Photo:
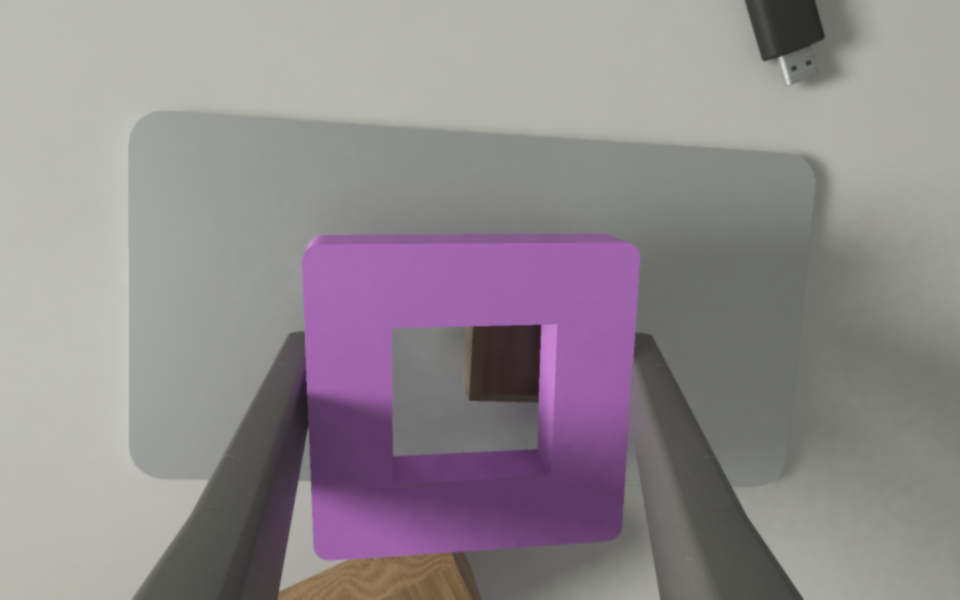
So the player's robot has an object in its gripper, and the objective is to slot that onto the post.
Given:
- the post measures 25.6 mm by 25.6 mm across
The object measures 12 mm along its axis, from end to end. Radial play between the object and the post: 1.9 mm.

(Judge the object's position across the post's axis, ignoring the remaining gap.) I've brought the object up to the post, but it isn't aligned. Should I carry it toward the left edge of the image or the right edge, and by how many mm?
The right edge, 15 mm

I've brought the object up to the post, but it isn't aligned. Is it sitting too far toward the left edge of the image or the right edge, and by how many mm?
The left edge, 15 mm

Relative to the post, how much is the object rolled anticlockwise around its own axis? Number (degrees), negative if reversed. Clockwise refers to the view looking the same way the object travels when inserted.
+3

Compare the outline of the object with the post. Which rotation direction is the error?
Counterclockwise

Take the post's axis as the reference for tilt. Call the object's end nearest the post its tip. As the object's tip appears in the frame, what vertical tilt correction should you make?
Tip tilted down

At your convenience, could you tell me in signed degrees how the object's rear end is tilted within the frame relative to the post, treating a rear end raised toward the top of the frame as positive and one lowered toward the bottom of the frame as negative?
-6°

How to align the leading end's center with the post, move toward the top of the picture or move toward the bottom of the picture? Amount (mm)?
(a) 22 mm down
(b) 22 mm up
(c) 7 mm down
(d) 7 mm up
d

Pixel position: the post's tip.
[535, 343]

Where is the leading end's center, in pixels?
[466, 382]

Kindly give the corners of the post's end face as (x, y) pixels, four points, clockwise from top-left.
[486, 288], [591, 292], [584, 397], [480, 394]

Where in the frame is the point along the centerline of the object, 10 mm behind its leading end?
[473, 401]

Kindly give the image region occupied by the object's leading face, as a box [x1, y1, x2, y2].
[307, 233, 619, 527]

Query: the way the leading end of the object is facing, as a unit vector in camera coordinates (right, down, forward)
[-0.15, -0.22, 0.96]

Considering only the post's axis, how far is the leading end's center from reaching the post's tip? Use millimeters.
Unclear from nearly end-on: about 0 to 9 mm. A side view would help.

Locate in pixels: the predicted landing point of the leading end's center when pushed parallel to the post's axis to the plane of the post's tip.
[464, 377]
